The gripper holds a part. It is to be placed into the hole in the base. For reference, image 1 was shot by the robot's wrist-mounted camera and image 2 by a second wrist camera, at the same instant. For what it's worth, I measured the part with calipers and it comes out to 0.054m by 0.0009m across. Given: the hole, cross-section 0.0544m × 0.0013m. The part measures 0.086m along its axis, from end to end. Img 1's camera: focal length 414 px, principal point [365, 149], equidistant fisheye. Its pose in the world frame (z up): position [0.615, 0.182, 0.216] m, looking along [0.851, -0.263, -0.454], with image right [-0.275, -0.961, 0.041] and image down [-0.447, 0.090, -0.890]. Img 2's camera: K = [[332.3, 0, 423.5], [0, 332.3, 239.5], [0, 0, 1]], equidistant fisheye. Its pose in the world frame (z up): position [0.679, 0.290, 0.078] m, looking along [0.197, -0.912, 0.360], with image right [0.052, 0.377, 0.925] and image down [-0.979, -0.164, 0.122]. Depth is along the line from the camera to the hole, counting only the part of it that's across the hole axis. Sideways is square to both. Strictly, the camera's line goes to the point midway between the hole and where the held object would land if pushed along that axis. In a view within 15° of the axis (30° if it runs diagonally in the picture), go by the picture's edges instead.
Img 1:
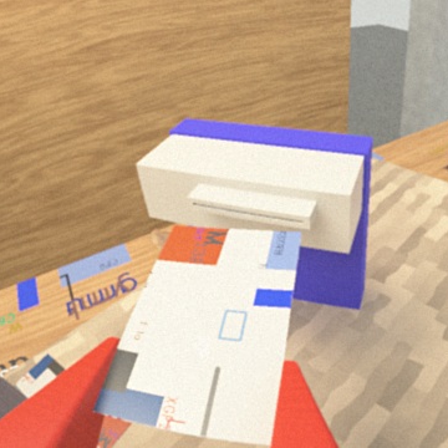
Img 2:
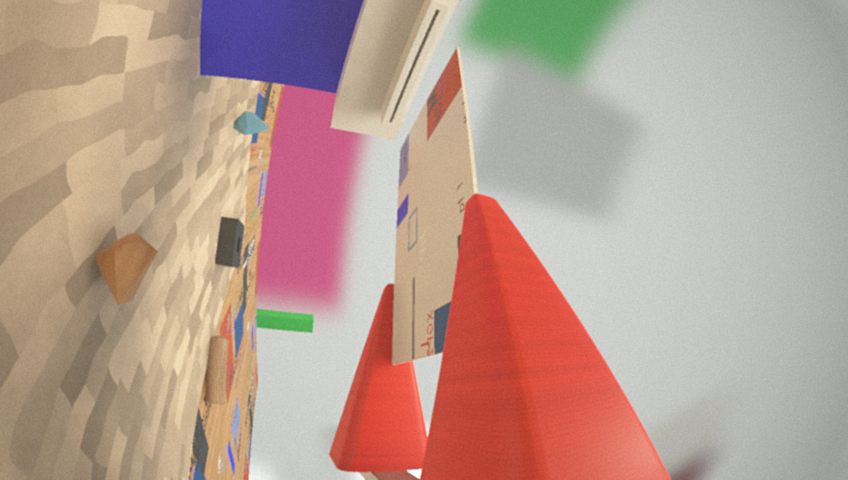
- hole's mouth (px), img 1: [245, 213]
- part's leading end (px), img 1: [235, 229]
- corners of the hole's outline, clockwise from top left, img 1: [194, 203], [301, 220], [301, 223], [195, 205]
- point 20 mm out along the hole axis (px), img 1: [226, 240]
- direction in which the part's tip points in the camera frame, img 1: [-0.02, -0.50, 0.87]
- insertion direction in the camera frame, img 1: [0.15, -0.44, 0.88]
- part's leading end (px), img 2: [425, 104]
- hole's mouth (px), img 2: [411, 70]
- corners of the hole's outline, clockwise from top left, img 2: [435, 11], [438, 12], [392, 121], [389, 120]
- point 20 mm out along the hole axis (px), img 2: [416, 94]
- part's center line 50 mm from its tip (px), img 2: [425, 224]
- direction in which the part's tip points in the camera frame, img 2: [0.00, -0.90, 0.44]
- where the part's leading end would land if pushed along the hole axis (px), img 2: [420, 81]
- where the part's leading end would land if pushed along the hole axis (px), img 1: [252, 204]
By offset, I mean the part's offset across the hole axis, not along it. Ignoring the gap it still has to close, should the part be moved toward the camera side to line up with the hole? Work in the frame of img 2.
Yes
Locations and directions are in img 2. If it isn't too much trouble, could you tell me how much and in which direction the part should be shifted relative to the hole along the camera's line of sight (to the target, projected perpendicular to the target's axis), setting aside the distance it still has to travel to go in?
6.0 mm toward the camera
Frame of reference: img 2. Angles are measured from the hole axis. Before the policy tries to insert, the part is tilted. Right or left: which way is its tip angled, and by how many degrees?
Right, 8 degrees
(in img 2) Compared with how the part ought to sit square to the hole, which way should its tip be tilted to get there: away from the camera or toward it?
Away from the camera
